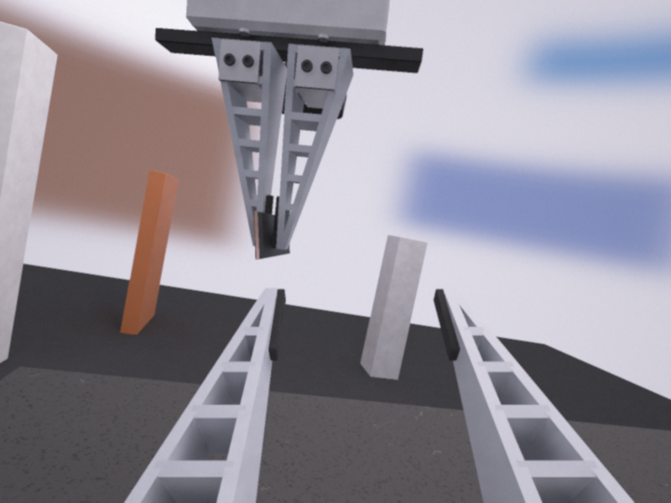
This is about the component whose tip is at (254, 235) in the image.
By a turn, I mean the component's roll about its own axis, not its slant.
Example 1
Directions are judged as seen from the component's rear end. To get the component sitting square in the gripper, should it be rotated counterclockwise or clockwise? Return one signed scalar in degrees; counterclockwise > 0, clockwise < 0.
9
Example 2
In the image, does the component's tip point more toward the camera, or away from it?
toward
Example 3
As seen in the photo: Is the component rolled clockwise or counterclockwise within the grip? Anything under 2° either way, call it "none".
counterclockwise
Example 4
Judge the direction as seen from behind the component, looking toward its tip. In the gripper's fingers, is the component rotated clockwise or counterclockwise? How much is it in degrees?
clockwise, 9°
